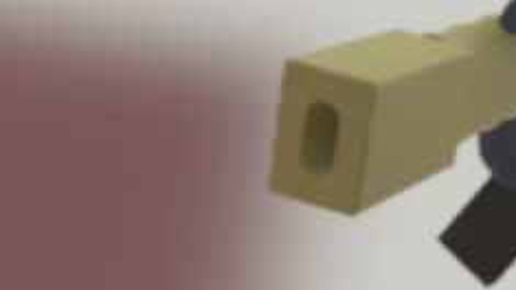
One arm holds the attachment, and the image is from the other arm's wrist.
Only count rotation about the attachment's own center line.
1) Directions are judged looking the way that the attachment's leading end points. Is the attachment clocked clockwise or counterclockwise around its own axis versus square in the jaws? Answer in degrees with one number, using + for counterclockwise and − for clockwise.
-29
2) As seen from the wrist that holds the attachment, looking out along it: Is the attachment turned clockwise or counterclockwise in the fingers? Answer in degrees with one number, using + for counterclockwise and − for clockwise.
-29
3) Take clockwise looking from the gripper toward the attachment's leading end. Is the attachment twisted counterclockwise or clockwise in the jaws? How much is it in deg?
29° clockwise
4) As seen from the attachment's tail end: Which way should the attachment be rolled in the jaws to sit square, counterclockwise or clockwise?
counterclockwise
